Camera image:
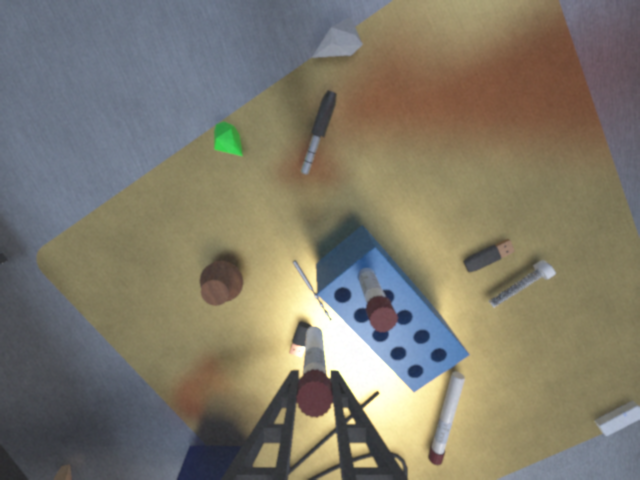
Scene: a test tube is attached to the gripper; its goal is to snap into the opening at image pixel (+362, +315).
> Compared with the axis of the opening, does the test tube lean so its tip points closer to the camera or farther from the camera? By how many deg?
Farther, 18 deg

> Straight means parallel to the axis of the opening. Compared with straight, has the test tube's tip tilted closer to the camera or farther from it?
Farther from the camera.

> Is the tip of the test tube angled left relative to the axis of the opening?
Yes

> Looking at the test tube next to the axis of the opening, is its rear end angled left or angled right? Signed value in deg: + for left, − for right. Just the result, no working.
-2

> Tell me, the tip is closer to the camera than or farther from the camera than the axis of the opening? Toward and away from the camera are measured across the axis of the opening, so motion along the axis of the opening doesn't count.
Farther

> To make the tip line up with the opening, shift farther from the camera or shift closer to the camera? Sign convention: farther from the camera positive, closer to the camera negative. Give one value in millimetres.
-6.3
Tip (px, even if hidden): [314, 333]
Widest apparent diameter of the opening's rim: 17 px
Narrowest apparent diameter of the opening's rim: 15 px
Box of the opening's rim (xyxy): [353, 307, 370, 323]
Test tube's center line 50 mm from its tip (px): [314, 356]
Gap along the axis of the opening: 5.3 mm
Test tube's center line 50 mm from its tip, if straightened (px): [315, 382]
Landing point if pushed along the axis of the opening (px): [314, 329]
